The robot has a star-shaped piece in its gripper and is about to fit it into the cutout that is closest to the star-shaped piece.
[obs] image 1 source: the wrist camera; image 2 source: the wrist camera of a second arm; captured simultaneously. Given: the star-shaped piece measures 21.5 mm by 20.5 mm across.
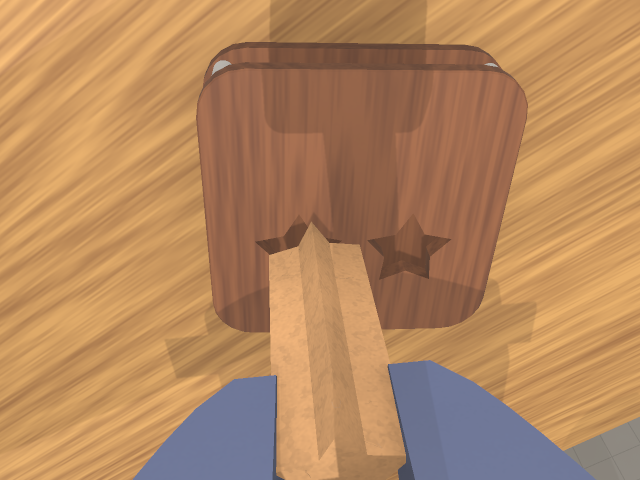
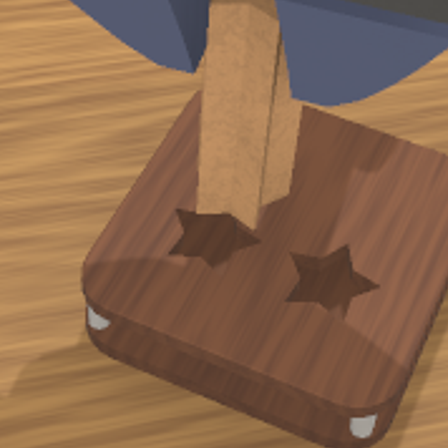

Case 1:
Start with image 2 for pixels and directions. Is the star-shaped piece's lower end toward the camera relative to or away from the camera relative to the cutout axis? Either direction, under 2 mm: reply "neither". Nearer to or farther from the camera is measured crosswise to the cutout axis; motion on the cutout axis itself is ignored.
Away
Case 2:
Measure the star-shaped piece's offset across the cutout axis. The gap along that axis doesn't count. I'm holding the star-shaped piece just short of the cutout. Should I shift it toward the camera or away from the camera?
I should shift it toward the camera.
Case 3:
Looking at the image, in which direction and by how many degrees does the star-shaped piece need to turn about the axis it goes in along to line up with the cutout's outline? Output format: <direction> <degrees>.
clockwise 6
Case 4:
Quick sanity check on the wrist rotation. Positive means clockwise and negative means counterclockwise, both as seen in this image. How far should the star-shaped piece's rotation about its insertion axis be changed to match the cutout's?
6°
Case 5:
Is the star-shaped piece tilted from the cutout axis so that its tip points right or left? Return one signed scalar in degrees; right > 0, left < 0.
-1
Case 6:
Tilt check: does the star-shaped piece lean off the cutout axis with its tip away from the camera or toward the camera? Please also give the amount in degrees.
Toward, 2°
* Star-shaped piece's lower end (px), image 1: (315, 262)
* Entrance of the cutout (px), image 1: (298, 252)
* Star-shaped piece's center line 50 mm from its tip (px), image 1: (338, 430)
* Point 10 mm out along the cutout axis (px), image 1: (300, 276)
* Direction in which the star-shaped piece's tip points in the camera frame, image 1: [-0.08, -0.53, 0.84]
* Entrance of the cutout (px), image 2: (212, 236)
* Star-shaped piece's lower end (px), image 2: (237, 192)
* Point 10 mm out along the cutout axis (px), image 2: (213, 208)
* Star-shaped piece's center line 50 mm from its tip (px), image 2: (255, 20)
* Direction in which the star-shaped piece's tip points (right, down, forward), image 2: [-0.06, 0.63, 0.77]
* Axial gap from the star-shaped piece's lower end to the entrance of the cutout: 11.5 mm
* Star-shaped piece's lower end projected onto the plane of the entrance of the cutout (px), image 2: (235, 224)
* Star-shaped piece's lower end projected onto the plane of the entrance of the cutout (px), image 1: (312, 235)
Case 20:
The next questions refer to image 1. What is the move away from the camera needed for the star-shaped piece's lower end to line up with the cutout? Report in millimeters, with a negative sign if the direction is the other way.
+5.1
